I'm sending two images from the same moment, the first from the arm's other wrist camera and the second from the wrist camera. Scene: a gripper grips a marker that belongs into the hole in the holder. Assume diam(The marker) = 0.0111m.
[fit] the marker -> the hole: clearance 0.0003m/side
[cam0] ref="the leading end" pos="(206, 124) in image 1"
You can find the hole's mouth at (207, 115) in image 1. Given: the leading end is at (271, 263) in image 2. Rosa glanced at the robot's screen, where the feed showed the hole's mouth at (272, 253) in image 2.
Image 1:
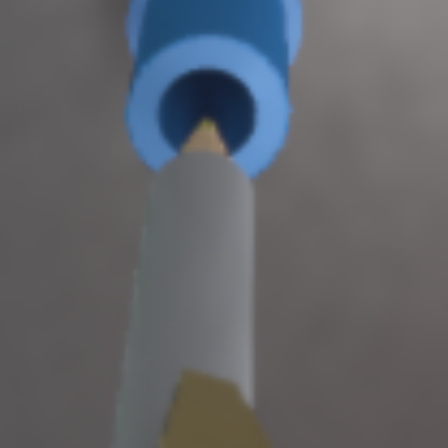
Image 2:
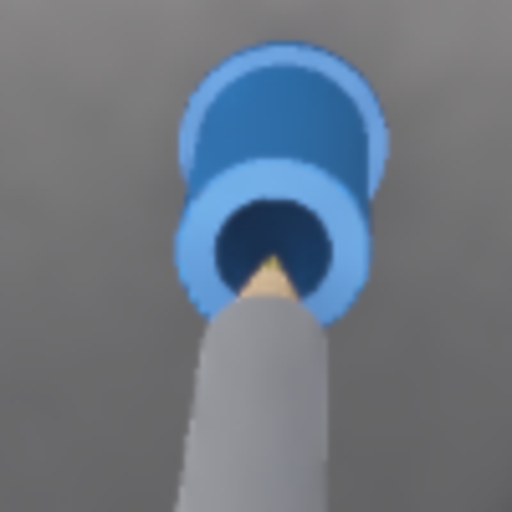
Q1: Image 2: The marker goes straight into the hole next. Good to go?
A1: Yes. It's lined up and straight, so push it straight in.
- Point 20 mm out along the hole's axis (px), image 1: (202, 178)
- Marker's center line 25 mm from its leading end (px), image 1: (199, 207)
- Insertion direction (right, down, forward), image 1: [0.15, -0.44, 0.89]
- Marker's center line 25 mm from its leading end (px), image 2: (263, 361)
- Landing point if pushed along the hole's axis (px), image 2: (272, 253)
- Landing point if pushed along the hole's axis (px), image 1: (207, 115)
